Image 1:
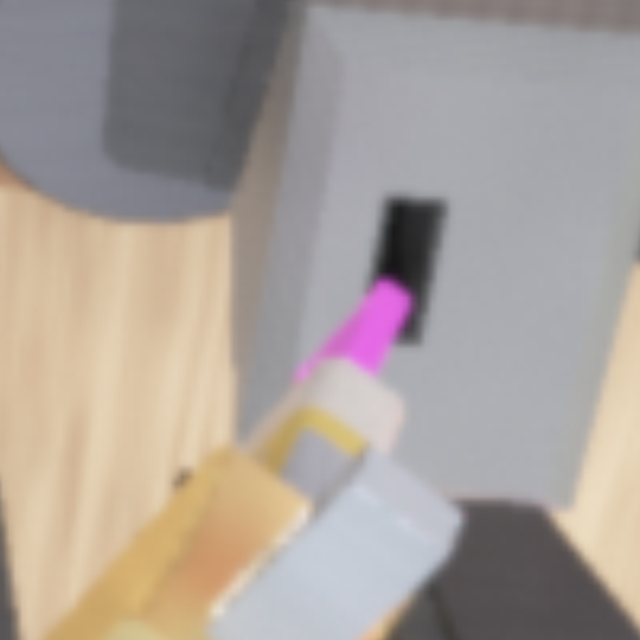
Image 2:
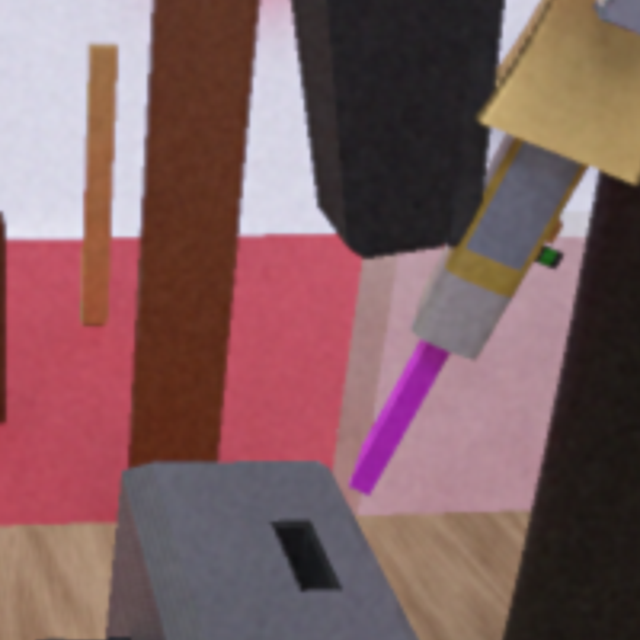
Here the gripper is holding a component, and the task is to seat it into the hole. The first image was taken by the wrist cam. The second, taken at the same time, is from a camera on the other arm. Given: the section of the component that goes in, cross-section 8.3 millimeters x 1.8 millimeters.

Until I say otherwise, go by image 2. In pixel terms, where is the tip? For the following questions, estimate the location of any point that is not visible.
(364,472)

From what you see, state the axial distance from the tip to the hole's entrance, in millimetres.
8.9 mm

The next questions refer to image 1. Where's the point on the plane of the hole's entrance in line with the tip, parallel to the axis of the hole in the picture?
(347,257)

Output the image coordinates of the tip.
(355,333)

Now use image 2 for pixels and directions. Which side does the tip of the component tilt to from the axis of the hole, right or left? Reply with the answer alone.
left

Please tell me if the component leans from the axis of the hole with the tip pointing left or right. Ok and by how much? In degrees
left, 14°

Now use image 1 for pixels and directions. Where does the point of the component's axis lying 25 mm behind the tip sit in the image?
(237,576)

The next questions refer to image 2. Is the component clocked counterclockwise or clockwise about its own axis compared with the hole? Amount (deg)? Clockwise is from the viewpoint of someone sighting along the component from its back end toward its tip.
clockwise, 27°

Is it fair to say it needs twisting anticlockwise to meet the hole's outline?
Yes

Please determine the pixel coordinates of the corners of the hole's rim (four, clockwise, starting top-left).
(276,523), (306,523), (336,586), (303,587)

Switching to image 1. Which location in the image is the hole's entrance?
(402,271)

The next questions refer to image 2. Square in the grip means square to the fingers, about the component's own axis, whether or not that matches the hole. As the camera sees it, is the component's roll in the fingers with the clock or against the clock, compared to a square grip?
with the clock

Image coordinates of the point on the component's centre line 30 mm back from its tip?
(560,121)

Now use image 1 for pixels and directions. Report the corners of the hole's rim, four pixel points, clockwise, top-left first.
(391,201), (440,206), (413,339), (365,334)

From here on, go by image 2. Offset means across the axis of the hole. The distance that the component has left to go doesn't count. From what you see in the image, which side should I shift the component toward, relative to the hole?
The left

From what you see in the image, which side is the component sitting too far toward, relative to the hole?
The right

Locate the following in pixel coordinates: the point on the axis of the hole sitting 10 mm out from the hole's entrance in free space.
(325,458)

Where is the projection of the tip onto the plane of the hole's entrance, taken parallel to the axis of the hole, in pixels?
(343,557)

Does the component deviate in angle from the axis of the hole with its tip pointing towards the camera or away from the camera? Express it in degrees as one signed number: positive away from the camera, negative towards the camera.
-7

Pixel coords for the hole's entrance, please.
(305,554)
